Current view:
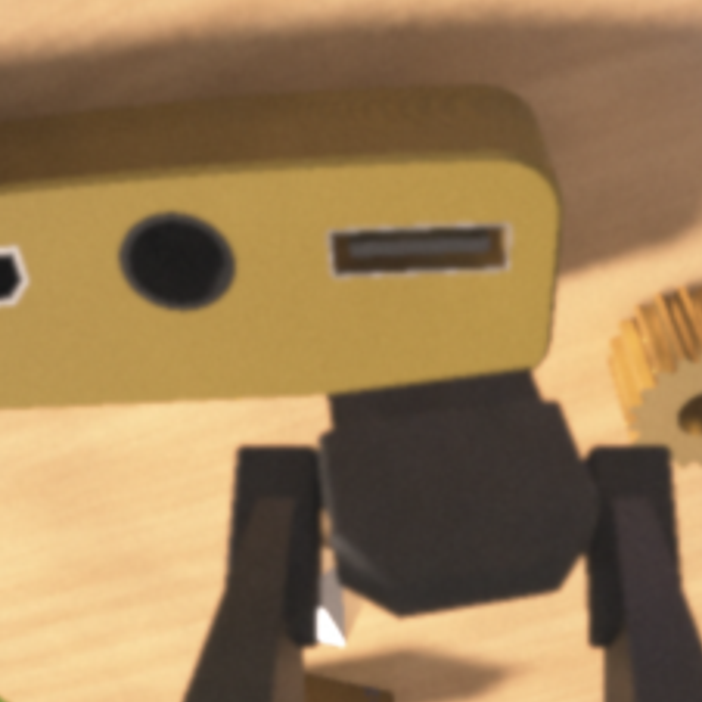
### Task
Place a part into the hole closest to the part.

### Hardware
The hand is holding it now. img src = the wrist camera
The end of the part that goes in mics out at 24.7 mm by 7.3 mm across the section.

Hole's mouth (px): (419, 250)
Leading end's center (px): (430, 400)
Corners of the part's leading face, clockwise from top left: (325, 392), (531, 365), (527, 408), (331, 435)
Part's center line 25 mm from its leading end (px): (473, 566)
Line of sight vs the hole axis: 34°
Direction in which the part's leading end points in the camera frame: [-0.19, -0.67, 0.72]
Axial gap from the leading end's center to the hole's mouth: 27.5 mm
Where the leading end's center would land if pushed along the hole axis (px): (421, 268)
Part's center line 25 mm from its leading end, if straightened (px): (442, 569)
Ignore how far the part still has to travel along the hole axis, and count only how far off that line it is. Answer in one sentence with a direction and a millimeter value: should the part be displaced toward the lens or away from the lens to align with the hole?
It should be displaced 3.3 mm toward the lens.
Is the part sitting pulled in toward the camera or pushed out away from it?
Pushed out away from the camera, 3.3 mm.
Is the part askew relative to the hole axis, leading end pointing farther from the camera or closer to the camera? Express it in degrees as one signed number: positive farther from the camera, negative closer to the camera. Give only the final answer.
0
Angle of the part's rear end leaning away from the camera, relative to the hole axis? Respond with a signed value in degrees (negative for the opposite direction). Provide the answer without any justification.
0
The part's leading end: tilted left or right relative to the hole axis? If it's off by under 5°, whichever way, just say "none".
Left
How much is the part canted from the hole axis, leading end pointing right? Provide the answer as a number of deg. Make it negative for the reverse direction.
-7
